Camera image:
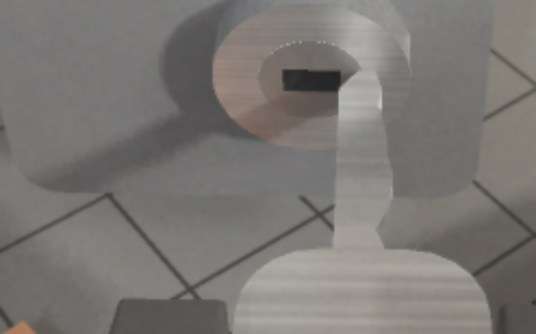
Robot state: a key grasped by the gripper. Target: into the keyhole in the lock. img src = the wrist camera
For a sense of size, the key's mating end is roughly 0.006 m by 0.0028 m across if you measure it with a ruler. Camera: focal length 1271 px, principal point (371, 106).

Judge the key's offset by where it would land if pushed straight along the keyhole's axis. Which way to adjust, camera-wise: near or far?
Far.

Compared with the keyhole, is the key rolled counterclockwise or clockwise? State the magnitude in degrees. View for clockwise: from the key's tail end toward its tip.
0.0 degrees

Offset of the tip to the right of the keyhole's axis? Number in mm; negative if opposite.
6.2

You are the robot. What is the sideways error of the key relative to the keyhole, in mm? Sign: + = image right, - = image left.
+6.2 mm

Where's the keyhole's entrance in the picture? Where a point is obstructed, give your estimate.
(311, 80)

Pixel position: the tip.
(366, 79)

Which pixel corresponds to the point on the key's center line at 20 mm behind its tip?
(364, 212)

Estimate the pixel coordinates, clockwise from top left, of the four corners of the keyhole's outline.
(282, 69), (340, 70), (340, 91), (283, 91)

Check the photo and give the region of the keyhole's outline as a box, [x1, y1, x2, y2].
[282, 69, 340, 91]

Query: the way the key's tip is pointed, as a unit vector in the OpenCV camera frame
[0.01, -0.69, 0.72]

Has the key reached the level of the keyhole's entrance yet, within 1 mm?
yes

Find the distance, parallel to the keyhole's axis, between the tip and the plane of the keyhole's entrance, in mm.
0.1 mm

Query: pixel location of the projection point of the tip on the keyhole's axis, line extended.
(311, 81)

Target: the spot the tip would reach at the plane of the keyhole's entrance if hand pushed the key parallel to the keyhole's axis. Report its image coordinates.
(366, 78)
